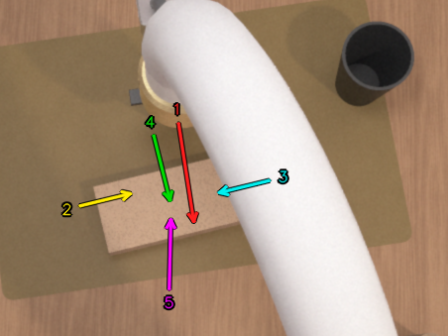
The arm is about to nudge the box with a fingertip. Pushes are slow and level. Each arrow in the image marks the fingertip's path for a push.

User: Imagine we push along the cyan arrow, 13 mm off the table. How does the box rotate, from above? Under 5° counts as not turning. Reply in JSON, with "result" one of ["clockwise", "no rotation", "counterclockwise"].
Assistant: {"result": "no rotation"}
